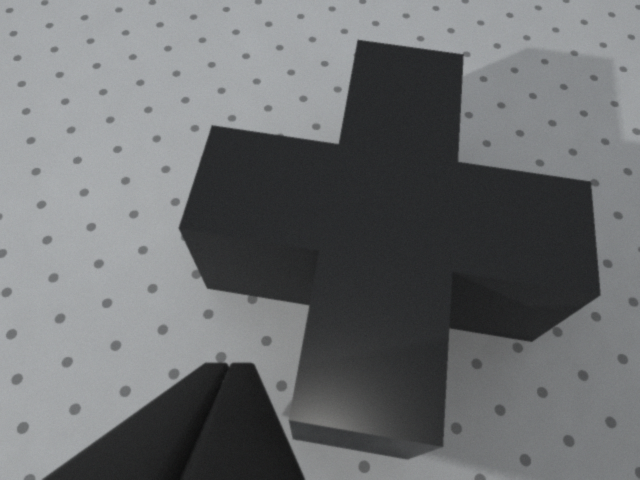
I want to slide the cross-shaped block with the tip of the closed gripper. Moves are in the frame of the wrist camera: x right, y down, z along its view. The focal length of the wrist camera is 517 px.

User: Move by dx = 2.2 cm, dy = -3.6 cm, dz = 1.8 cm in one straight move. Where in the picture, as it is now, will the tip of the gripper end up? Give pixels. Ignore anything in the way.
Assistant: (338, 222)

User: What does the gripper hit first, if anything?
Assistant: The cross-shaped block

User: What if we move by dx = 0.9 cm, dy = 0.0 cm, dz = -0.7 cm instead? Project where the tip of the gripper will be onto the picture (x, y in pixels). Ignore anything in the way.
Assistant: (273, 412)
